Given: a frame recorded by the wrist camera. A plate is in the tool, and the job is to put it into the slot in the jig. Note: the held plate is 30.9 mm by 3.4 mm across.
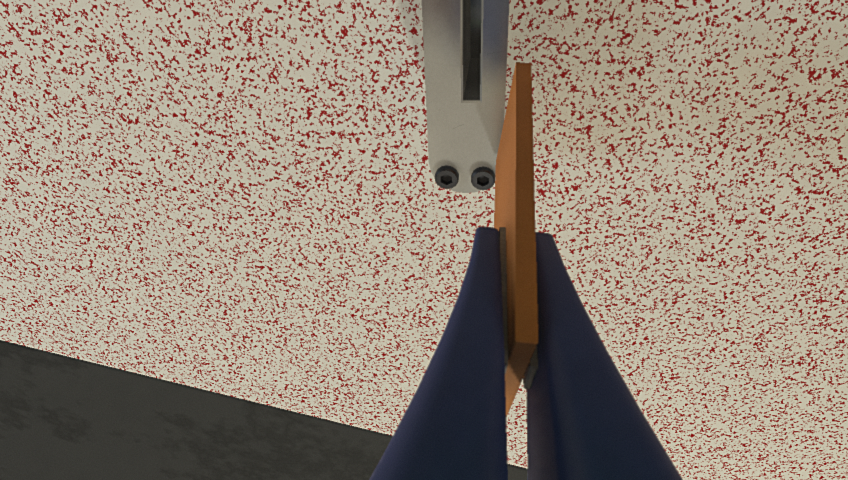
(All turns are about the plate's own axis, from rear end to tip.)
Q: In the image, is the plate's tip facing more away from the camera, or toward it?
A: away
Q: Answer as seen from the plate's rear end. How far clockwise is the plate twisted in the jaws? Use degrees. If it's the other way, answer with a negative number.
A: 0.3
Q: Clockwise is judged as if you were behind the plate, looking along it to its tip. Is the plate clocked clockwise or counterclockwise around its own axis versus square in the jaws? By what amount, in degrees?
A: 0.3° clockwise
